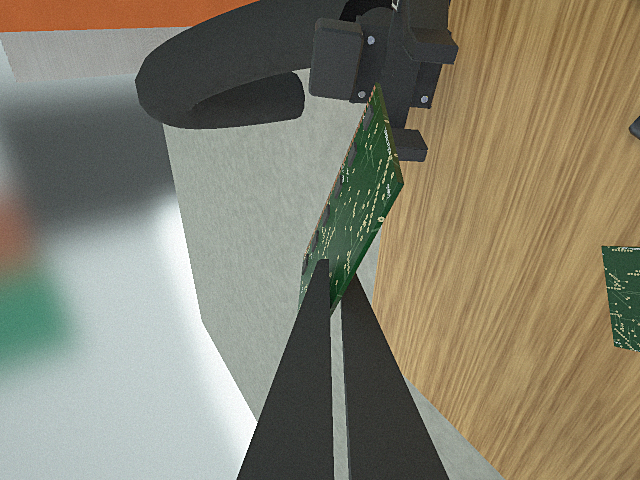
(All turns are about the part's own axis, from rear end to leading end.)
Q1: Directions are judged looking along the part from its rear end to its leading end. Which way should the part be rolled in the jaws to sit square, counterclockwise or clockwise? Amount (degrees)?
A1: 18.4° counterclockwise
